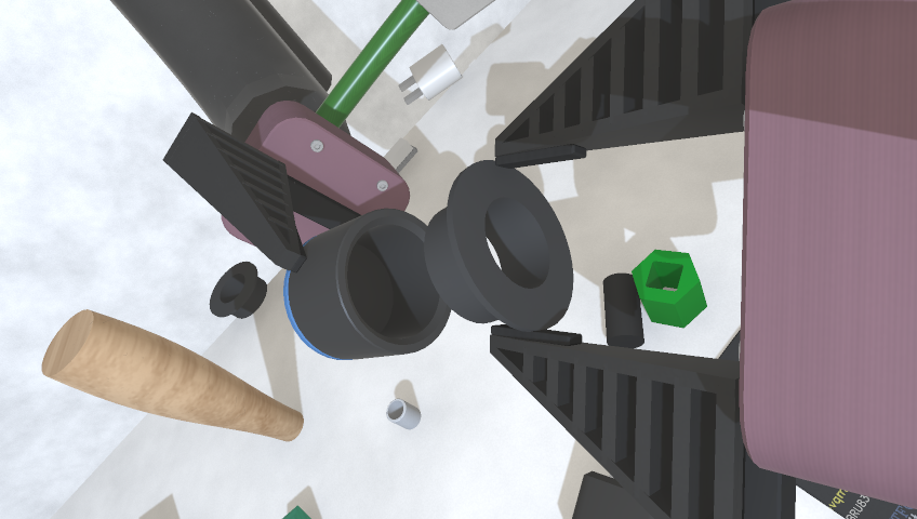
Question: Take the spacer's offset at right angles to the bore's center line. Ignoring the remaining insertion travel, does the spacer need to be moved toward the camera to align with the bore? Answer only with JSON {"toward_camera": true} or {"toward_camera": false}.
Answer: {"toward_camera": true}
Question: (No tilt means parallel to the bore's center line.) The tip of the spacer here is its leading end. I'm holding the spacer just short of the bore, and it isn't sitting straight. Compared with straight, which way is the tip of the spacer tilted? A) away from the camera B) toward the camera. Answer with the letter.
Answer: B
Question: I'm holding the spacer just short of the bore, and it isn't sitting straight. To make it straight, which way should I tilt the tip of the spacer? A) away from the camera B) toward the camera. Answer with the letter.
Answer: A
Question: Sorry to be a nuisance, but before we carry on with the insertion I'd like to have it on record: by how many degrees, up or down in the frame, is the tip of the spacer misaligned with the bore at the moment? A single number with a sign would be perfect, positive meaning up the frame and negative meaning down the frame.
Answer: -8°
